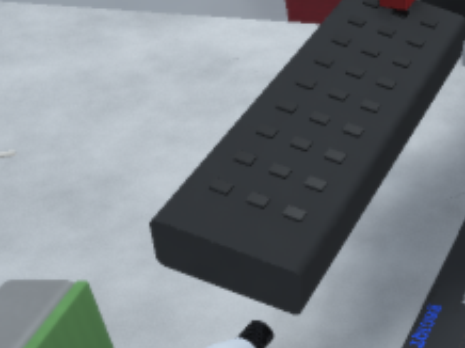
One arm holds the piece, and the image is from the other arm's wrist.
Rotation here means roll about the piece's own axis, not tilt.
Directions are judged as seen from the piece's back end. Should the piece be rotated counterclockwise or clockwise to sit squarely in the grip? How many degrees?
clockwise, 14.0°
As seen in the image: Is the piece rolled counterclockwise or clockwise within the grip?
clockwise
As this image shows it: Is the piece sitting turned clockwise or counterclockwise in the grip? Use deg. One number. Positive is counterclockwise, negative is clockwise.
-14.0
